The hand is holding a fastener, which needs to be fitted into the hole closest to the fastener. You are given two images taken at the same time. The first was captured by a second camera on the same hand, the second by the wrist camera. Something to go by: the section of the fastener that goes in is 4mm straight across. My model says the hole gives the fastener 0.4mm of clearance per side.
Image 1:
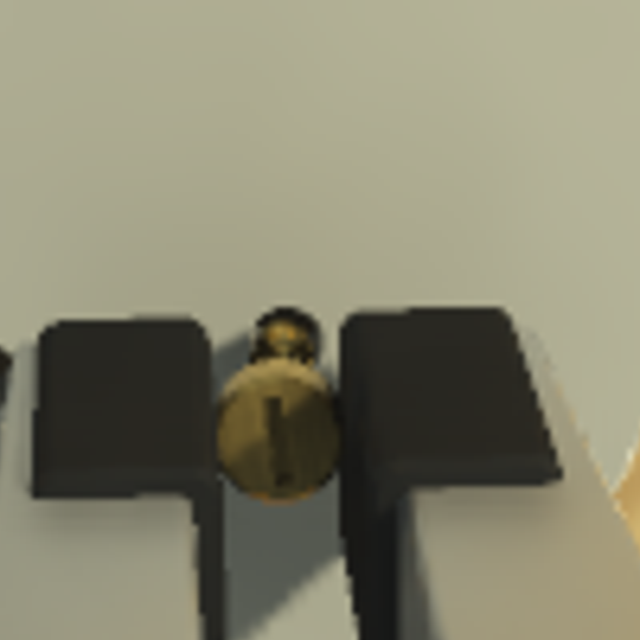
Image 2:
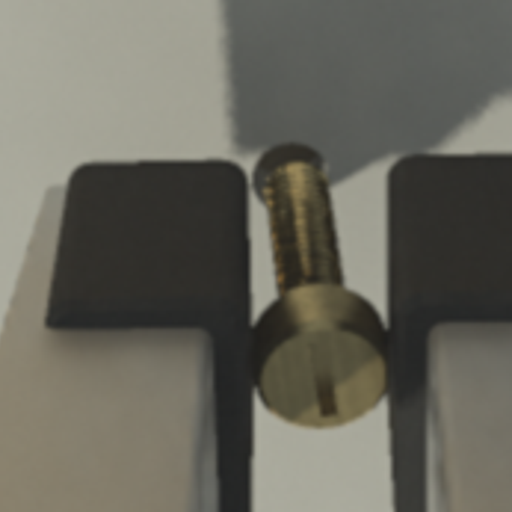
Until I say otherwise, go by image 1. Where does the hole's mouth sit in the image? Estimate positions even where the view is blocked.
(286, 341)

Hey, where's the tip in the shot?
(282, 351)

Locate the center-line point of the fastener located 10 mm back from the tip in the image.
(280, 396)

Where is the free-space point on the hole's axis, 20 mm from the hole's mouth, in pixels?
(282, 479)

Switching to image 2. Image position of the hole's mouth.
(290, 178)

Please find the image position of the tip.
(297, 188)

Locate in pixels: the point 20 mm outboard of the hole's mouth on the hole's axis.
(318, 336)

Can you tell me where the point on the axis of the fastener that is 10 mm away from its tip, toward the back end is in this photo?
(310, 285)

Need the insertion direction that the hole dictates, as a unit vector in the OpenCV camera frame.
[-0.04, -0.52, 0.85]

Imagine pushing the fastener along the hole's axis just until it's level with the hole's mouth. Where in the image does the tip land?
(295, 177)

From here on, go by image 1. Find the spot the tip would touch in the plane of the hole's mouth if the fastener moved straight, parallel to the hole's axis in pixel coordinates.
(282, 342)

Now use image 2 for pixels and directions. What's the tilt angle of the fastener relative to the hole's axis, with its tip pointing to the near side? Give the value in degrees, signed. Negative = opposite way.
7.7

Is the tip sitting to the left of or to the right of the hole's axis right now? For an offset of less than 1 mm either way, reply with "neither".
neither
